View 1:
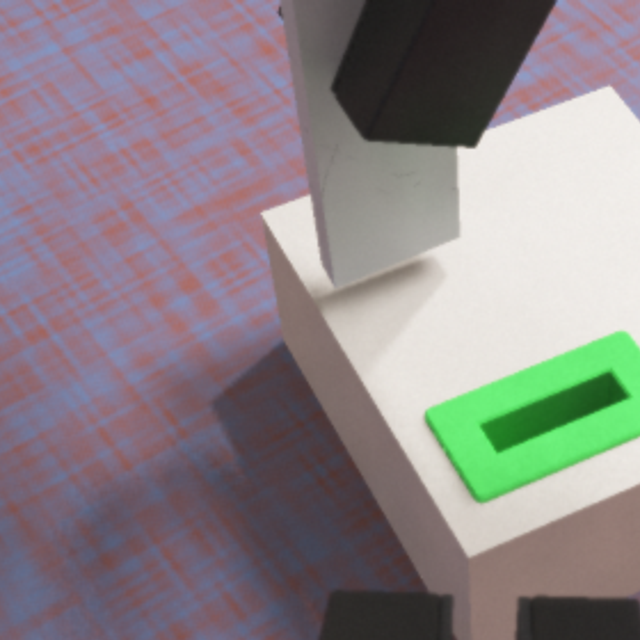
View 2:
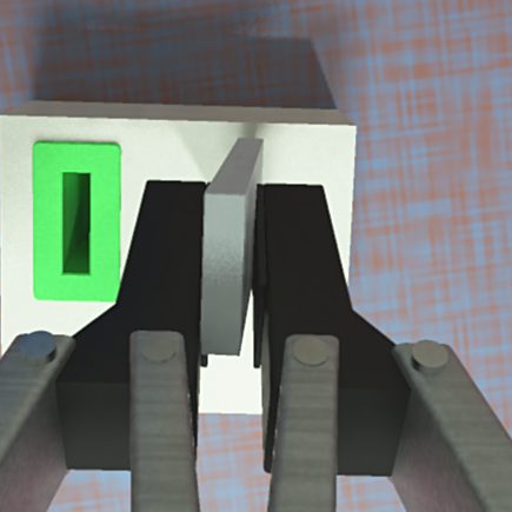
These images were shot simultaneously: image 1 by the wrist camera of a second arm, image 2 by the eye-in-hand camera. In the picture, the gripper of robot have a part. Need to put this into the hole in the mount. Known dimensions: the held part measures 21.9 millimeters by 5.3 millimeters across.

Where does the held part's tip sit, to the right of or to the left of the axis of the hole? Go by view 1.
Left

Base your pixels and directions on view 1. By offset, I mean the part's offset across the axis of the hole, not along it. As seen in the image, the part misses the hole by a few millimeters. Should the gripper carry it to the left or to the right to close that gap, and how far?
To the right, 24.4 mm

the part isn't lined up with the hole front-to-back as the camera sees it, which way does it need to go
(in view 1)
forward, toward the camera

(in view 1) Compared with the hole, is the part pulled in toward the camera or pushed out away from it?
Pushed out

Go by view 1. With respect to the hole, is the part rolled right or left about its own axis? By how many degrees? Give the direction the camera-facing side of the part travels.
0°

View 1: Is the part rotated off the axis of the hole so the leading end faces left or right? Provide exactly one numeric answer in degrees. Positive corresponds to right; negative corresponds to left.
0

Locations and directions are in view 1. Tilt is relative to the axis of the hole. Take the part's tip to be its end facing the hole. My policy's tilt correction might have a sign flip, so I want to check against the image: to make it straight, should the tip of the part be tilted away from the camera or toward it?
The tip should be tilted toward the camera.

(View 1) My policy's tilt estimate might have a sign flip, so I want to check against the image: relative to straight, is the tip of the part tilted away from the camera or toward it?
The tip is tilted away from the camera.
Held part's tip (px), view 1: (391, 251)
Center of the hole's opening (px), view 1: (554, 410)
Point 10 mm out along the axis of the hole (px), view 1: (556, 367)
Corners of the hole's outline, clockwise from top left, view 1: (478, 423), (609, 369), (629, 396), (496, 452)
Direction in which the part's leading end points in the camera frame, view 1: [0.01, 0.47, 0.88]
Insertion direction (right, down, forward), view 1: [0.01, 0.55, 0.84]
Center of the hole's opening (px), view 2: (76, 223)
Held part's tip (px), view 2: (249, 189)
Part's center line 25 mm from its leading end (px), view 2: (242, 211)
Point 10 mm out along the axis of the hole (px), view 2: (68, 235)
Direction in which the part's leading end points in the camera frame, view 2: [0.06, -0.12, 0.99]
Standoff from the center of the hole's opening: 4.0 mm
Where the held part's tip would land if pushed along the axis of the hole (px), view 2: (248, 185)
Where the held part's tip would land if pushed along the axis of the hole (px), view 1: (392, 269)
